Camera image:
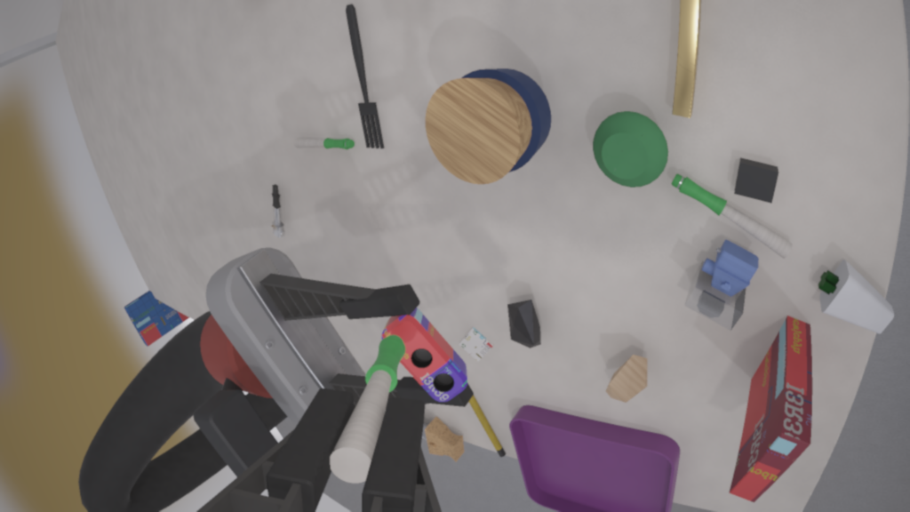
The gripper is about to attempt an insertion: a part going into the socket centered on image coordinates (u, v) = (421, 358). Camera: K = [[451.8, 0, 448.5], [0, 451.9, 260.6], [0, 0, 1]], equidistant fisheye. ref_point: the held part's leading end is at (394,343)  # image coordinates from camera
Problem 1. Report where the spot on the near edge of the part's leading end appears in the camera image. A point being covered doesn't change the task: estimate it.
(396,335)
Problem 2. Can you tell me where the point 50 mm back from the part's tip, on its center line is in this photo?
(371,406)
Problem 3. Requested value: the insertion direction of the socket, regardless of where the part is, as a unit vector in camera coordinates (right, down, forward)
[0.01, -0.17, 0.99]
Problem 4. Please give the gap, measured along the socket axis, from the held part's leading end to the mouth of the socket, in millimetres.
8 mm
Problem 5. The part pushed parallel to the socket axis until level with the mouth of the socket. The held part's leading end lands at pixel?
(396,336)
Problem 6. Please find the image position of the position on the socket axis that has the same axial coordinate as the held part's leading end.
(420,366)
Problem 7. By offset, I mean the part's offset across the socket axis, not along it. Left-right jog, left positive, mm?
-12 mm
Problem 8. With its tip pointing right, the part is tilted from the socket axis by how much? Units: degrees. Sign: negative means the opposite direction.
0
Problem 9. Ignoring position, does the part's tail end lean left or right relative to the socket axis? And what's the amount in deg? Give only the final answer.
0°
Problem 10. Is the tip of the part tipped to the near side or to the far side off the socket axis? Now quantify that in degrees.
0°
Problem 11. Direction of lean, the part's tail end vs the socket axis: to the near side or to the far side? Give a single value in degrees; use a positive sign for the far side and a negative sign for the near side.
0
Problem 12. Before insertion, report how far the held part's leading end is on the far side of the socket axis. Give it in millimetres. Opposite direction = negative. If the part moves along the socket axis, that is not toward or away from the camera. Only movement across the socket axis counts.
-6
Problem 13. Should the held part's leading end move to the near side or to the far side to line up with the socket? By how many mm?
far side, 6 mm
